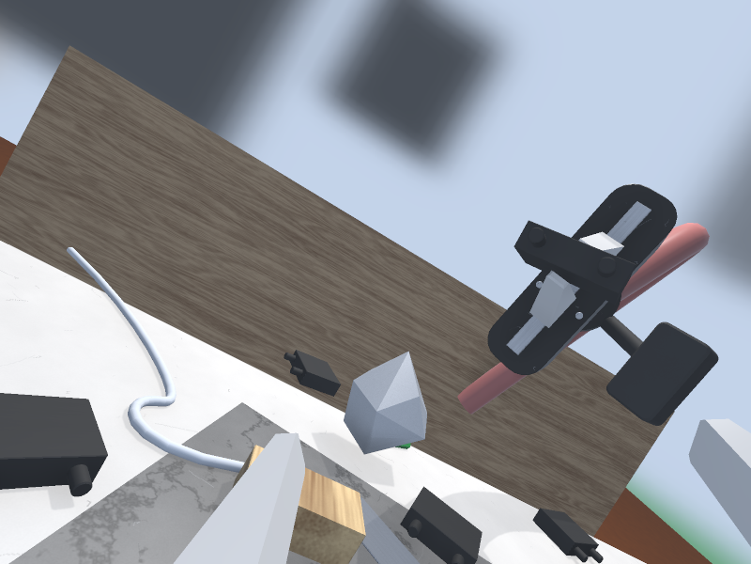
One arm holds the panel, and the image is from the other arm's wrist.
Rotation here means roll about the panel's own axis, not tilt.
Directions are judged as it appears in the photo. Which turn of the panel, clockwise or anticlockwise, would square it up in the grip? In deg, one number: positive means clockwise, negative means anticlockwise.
12
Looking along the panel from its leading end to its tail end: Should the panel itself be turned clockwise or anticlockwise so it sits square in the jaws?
clockwise
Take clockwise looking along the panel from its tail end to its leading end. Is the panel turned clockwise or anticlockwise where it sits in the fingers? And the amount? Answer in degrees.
12° clockwise
